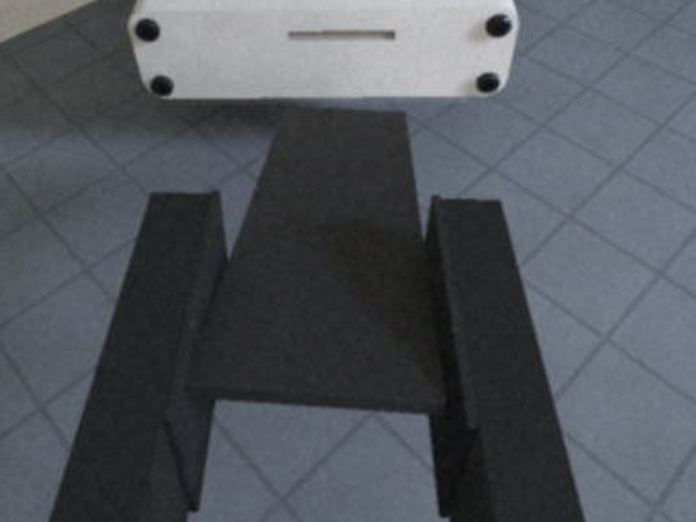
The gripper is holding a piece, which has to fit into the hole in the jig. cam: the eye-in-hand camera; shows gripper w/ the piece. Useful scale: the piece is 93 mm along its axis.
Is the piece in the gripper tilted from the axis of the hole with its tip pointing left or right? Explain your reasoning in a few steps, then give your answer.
Tip at (345, 112)
50 mm back along its center line: (334, 212)
If it were straight, that would be at (346, 294)
The difference has a component of 11.5 px left
At about 5.68 px/mm, that's 11.5 / 5.68 = 2.0 mm
Its rear end leans asin(2.0 / 50) = 2° that way, so its tip points right
Answer: right
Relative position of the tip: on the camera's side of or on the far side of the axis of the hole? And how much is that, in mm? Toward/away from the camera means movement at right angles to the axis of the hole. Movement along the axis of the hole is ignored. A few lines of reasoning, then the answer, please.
Tip at (345, 112), hole at (341, 35)
Gap along the axis ≈ 32.2 mm
Pushed straight in, it lands at (344, 33)
Its miss has a component of 2.4 px towards the camera
Scale that way ≈ 3.08 px/mm
Offset = 2.4 / 3.08 = 0.8 mm
Answer: 0.8 mm to the camera's side
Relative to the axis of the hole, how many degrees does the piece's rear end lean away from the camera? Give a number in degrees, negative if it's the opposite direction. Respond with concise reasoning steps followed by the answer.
If it were straight, the piece would be seen about 42° from end-on
It's seen about 20° from end-on
Its rear end leans 42 - 20 = 22° towards the camera, so its tip points away from the camera
Answer: -22
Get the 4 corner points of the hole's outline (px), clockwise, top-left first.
(286, 31), (395, 30), (395, 39), (287, 41)
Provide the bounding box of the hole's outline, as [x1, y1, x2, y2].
[286, 30, 395, 41]
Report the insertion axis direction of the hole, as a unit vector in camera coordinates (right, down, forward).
[0.02, -0.71, 0.70]
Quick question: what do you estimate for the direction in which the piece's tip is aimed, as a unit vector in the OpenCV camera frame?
[0.06, -0.40, 0.92]
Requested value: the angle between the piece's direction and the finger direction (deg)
17
